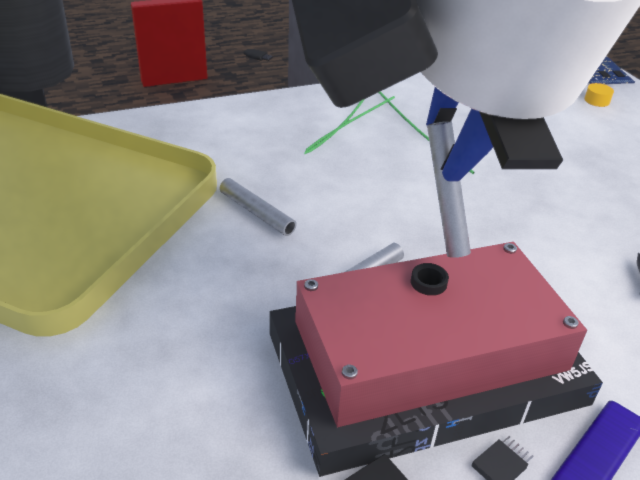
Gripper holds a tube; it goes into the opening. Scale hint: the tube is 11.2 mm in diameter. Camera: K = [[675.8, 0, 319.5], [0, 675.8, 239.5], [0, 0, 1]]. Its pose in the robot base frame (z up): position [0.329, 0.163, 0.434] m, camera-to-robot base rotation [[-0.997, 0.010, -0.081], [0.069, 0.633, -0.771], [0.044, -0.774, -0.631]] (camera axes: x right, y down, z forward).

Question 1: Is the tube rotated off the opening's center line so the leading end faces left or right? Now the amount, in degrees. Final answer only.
right, 20°
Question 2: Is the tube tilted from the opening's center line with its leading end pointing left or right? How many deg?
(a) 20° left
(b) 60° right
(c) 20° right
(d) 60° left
c
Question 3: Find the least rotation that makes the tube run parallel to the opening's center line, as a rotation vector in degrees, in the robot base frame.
[-27, -12, 0]
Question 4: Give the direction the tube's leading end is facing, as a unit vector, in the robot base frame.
[-0.20, 0.44, -0.87]
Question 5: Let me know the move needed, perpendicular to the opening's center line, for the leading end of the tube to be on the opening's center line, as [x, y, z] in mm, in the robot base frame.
[12.3, 2.4, 0.0]
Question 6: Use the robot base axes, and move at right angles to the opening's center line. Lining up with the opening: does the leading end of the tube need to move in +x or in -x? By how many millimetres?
+x, 12 mm
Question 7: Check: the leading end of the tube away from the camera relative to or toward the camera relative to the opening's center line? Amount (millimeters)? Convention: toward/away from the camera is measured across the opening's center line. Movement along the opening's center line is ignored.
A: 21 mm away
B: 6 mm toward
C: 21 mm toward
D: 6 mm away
D
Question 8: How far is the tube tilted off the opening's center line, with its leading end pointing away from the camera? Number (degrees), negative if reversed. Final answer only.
-22
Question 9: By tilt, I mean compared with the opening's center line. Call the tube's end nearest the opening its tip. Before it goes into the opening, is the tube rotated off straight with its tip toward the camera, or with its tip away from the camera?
It's rotated with its tip toward the camera.
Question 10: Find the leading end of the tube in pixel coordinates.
(458, 253)
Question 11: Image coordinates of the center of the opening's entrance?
(430, 274)
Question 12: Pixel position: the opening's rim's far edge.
(432, 266)
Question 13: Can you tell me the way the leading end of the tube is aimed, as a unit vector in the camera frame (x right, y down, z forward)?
[0.19, 0.96, 0.22]
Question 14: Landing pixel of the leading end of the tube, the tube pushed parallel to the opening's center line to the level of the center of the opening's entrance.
(454, 270)
